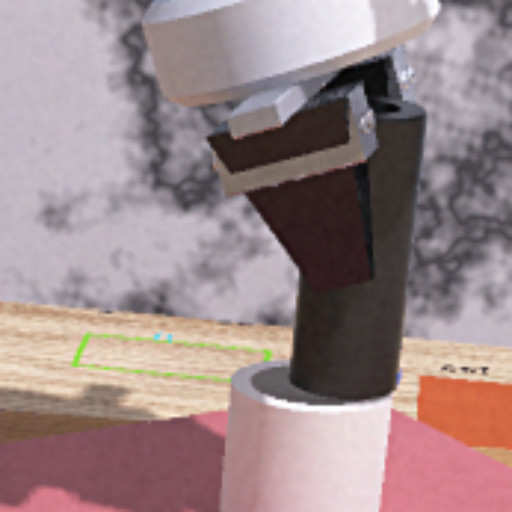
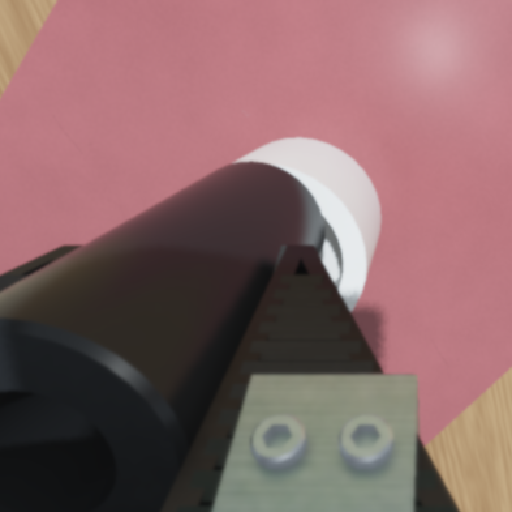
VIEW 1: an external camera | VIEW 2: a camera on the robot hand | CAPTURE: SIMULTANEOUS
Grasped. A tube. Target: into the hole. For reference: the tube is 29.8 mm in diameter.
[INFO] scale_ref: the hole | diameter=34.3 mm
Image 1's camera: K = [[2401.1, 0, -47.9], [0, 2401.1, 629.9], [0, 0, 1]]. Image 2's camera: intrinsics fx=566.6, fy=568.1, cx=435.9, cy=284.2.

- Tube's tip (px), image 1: (342, 381)
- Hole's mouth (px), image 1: (311, 385)
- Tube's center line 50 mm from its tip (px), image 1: (361, 204)
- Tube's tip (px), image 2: (258, 228)
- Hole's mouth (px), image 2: (269, 260)
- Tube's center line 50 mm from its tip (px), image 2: (156, 333)
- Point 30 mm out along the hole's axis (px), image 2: (224, 317)
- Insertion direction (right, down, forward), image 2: [0.00, -0.38, 0.92]
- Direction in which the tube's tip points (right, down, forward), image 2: [0.00, -0.39, 0.92]
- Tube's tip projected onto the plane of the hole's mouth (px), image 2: (260, 225)
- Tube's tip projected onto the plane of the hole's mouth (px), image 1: (342, 388)
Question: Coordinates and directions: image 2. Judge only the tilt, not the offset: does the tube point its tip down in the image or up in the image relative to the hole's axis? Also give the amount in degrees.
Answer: 0°
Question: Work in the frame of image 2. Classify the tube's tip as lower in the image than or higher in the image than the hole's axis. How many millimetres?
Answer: Higher, 8 mm
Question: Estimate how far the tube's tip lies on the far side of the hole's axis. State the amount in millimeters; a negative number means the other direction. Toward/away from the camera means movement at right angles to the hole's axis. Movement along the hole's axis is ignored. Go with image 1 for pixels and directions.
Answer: 0
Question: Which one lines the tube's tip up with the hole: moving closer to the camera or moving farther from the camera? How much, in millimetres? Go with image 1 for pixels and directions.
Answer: 0 mm
